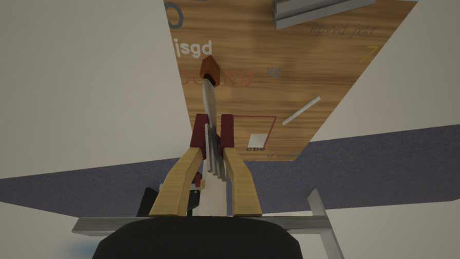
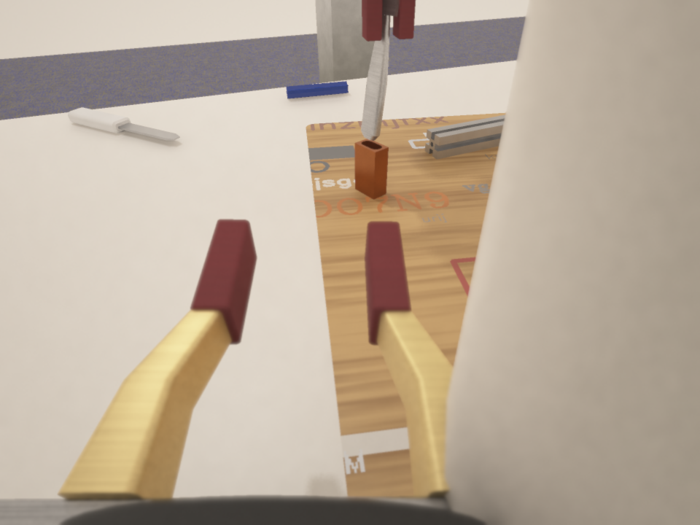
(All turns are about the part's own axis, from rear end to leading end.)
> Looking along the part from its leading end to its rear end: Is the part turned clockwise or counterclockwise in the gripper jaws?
Clockwise
